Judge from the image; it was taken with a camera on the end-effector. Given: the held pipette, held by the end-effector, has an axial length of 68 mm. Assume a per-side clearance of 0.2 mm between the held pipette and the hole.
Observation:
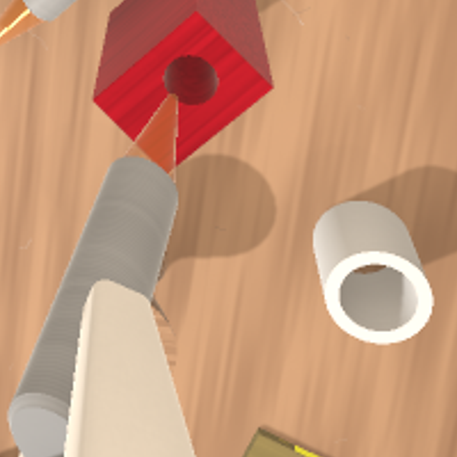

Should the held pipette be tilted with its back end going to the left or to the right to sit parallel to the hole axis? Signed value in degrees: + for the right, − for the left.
13
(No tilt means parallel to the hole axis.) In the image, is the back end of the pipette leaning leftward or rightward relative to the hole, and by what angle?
Leftward, 13°
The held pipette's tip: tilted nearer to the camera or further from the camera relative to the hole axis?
nearer
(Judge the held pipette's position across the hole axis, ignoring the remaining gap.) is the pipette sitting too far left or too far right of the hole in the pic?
too far left
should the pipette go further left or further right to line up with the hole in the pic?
further right
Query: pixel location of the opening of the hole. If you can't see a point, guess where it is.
(190, 80)
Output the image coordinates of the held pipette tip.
(173, 98)
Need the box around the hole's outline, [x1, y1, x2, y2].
[163, 55, 217, 105]
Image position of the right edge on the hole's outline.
(217, 82)
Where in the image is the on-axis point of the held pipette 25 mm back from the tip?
(142, 187)
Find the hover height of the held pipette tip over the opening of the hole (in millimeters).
6 mm
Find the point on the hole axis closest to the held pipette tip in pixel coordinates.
(191, 96)
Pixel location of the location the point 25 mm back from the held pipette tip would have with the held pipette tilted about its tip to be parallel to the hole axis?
(171, 181)
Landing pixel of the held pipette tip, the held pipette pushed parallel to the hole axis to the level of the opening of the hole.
(173, 81)
